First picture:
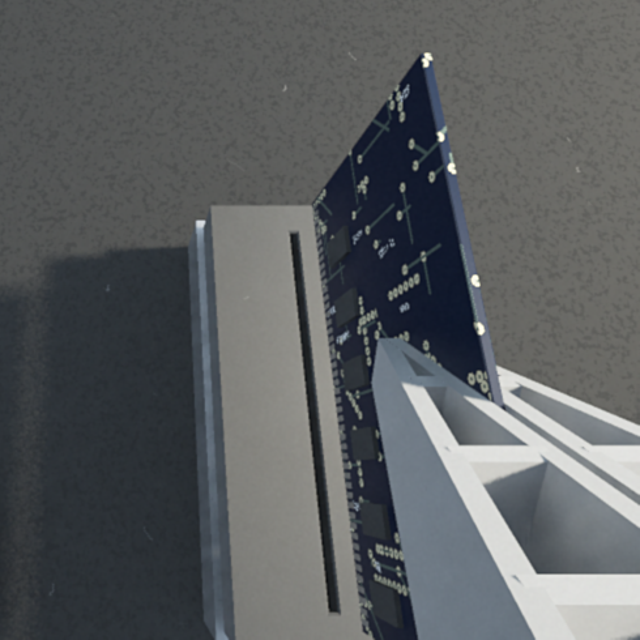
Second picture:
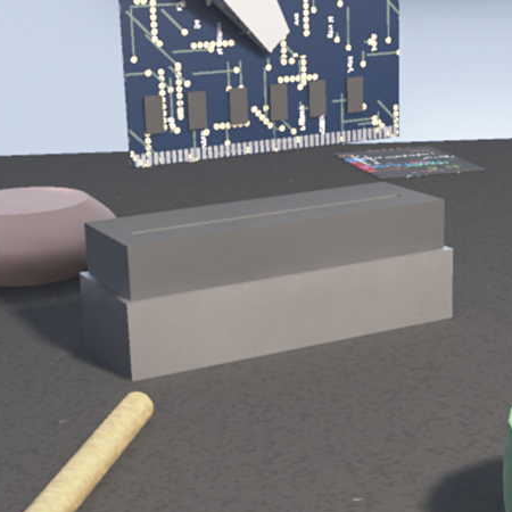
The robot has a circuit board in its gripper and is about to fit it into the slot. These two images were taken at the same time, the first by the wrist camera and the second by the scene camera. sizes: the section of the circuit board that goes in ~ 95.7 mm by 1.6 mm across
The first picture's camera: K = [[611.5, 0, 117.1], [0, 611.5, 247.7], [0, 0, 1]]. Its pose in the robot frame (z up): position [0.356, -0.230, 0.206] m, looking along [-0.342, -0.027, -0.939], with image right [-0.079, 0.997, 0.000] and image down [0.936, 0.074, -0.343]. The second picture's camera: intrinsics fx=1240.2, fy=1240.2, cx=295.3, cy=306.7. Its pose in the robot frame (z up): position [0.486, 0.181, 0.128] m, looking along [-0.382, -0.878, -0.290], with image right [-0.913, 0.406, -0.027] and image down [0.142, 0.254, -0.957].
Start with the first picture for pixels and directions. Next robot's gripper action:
It's lined up and straight, so push it straight in.
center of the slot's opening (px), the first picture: x=311, y=403
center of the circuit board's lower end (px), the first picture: x=337, y=393
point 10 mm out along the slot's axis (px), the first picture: x=323, y=398
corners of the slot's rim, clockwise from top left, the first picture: x=290, y=238, x=298, y=238, x=337, y=604, x=328, y=604
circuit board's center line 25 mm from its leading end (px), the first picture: x=381, y=377
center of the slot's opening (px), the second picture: x=273, y=213
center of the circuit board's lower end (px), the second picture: x=271, y=151
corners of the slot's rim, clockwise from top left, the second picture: x=137, y=231, x=392, y=195, x=396, y=196, x=140, y=233
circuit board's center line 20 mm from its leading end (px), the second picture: x=269, y=88
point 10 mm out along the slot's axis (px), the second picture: x=272, y=182
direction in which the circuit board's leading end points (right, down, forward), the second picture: [0.03, 0.96, 0.29]
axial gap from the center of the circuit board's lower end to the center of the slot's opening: 20.1 mm
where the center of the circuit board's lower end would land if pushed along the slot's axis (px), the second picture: x=273, y=213
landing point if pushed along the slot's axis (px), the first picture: x=311, y=402
